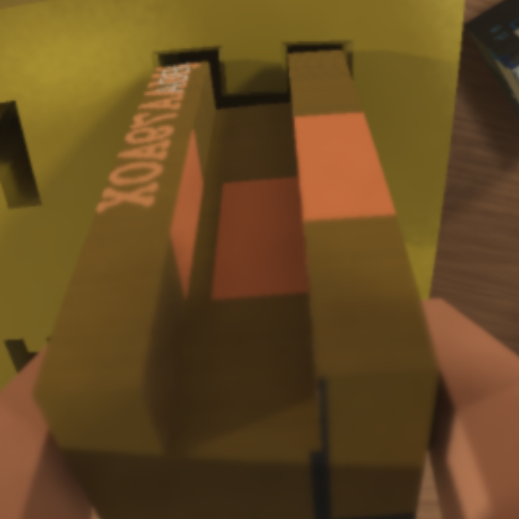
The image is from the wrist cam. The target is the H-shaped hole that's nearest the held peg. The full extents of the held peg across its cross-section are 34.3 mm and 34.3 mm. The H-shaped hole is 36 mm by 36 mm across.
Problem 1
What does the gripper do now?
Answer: Tilt the held peg's rear end 2° to the right, pivoting on its leading end. Turn it 3° clockwise, as seen from its rear end. Then guide it straight in.
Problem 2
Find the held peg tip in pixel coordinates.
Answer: (257, 139)
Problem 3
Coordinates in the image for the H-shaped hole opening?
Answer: (257, 133)
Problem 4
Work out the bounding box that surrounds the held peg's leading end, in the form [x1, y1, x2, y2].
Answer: [159, 52, 347, 217]
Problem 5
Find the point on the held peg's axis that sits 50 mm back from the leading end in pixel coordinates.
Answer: (254, 304)
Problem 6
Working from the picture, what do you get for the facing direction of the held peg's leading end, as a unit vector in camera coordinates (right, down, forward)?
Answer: [-0.01, -0.69, 0.73]
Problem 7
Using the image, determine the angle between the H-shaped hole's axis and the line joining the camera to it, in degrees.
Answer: 25°
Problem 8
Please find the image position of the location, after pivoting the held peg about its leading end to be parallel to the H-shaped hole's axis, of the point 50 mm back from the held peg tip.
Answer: (268, 303)
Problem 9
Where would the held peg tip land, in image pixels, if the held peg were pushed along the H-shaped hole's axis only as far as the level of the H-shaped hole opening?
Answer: (256, 131)
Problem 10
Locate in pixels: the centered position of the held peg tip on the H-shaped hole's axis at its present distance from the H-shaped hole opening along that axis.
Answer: (257, 141)
